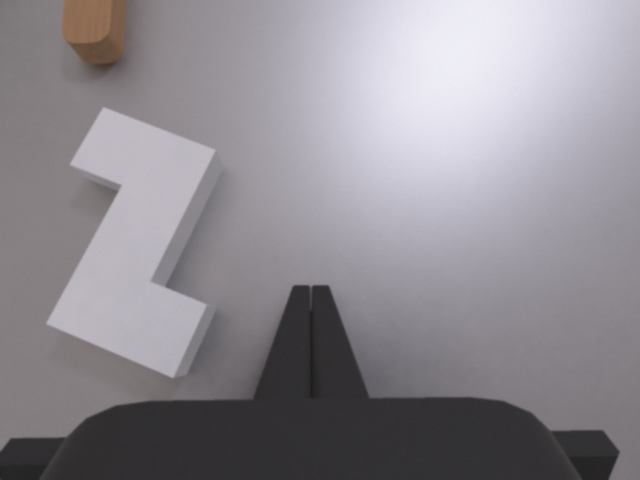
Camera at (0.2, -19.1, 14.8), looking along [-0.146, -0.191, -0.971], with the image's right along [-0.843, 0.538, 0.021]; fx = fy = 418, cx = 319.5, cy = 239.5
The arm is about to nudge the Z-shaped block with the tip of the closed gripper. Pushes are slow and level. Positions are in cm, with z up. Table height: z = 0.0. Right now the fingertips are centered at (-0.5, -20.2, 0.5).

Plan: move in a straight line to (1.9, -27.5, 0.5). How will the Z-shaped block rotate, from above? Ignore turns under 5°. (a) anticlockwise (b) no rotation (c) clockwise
a
